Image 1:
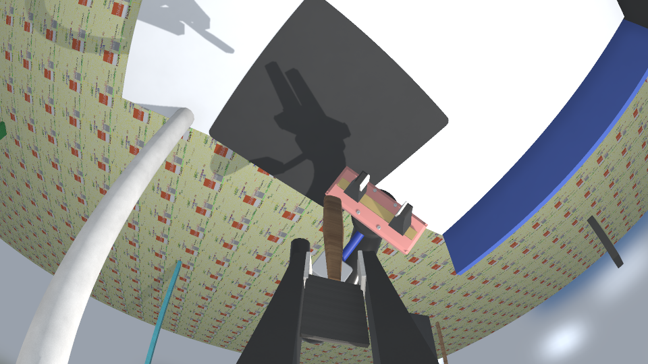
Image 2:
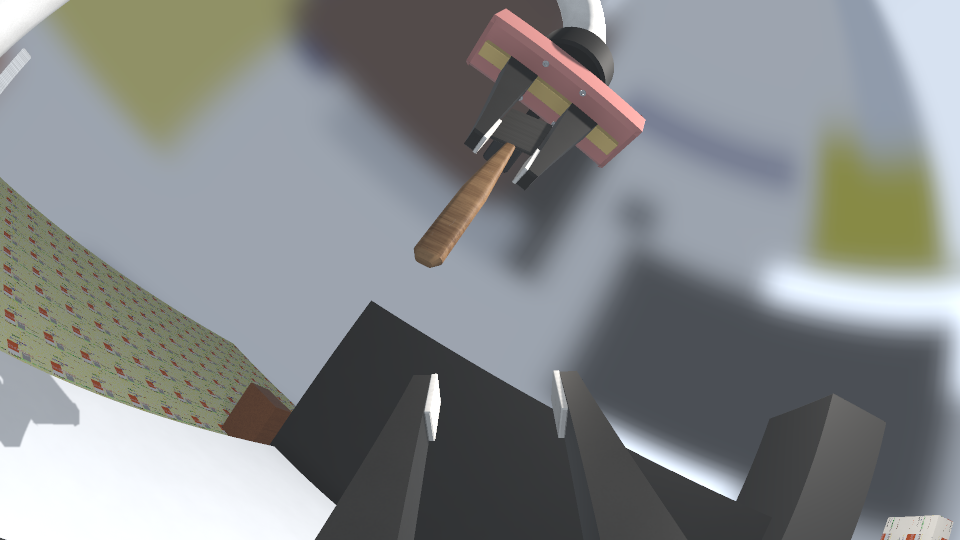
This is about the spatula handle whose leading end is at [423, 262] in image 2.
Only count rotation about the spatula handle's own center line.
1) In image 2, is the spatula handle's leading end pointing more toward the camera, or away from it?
Toward

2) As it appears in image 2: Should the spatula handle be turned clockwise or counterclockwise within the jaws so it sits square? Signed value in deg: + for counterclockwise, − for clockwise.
-18.5

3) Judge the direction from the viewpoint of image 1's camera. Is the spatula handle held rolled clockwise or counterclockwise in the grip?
Clockwise

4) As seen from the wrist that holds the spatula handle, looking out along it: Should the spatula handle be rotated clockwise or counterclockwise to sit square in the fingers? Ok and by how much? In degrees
Counterclockwise, 18.5 deg

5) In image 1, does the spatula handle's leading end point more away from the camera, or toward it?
Away

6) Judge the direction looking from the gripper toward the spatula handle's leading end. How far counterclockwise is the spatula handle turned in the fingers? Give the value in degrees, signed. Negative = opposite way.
-18.5
